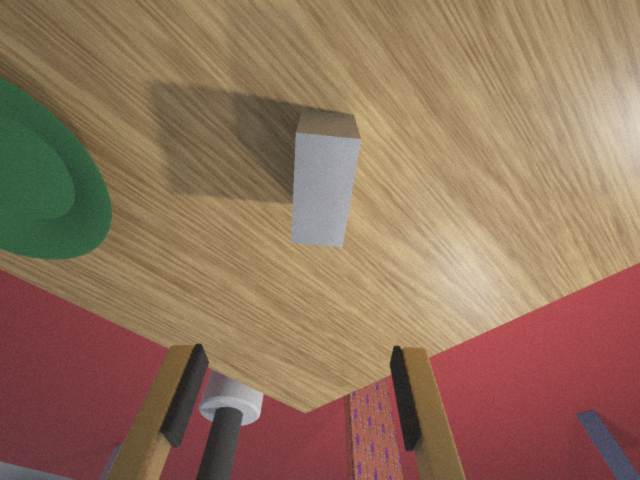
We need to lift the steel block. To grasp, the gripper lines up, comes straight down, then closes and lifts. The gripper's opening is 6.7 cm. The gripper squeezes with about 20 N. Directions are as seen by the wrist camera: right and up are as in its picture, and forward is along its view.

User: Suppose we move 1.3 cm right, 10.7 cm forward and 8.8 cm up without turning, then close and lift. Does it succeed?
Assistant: Yes.

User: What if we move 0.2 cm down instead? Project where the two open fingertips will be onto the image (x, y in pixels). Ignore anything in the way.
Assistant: (206, 358) and (391, 360)

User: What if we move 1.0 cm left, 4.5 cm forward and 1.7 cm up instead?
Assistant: (220, 286) and (350, 287)

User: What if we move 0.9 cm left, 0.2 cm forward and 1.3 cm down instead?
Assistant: (184, 386) and (365, 388)

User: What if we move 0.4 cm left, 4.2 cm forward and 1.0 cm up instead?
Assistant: (230, 300) and (363, 301)
